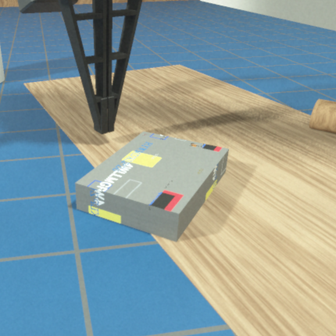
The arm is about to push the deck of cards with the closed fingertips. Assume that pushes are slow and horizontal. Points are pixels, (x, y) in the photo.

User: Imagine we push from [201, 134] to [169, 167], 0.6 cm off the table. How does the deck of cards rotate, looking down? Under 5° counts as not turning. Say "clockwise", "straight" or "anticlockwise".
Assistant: straight
